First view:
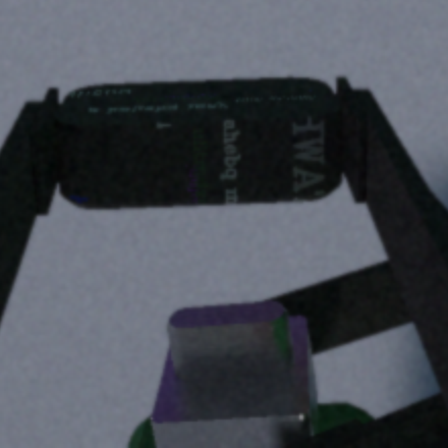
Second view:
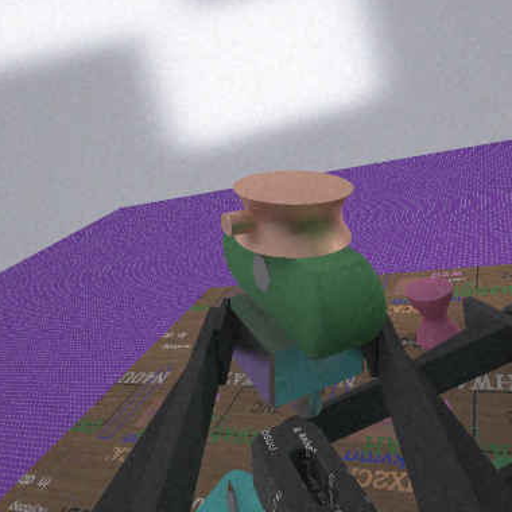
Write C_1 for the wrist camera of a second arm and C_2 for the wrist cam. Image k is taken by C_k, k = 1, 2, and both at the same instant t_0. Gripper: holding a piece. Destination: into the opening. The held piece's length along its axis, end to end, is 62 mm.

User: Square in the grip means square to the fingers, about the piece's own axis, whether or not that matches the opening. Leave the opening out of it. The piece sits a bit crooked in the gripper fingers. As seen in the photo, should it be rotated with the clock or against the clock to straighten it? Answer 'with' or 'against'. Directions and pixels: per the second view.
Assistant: with
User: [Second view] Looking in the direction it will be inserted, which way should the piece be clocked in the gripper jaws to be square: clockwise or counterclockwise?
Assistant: Clockwise
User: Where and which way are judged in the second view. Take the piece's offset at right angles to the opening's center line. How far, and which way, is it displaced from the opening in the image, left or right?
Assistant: 5.4 mm left
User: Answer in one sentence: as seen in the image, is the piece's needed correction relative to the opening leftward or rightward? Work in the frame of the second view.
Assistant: Its needed correction is rightward.
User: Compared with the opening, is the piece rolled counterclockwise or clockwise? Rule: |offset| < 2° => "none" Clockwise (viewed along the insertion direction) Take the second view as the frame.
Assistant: Counterclockwise
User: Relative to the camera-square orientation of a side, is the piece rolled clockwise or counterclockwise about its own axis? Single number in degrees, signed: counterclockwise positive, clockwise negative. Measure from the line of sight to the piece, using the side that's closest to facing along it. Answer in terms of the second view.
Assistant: +29
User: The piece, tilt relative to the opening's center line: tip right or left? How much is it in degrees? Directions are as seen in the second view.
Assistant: Left, 2°
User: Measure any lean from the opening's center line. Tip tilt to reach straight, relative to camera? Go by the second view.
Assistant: 7° toward the camera.
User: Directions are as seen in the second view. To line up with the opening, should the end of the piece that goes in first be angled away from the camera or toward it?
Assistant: toward
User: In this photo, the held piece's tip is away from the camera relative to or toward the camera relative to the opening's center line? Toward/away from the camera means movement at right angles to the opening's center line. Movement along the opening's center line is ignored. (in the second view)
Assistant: Toward
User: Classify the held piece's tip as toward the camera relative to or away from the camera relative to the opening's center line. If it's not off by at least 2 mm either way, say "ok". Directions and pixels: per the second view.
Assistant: Toward
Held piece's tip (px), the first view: x=225, y=314
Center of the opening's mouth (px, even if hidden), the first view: x=211, y=183
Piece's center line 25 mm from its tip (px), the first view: x=244, y=426
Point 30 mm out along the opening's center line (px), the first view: x=216, y=331
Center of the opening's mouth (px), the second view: x=314, y=472
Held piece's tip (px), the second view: x=292, y=391
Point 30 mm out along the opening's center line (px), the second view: x=310, y=384
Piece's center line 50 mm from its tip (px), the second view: x=293, y=231
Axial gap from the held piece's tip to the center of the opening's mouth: 30.6 mm
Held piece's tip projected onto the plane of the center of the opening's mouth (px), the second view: x=296, y=484
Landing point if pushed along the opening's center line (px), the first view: x=220, y=168
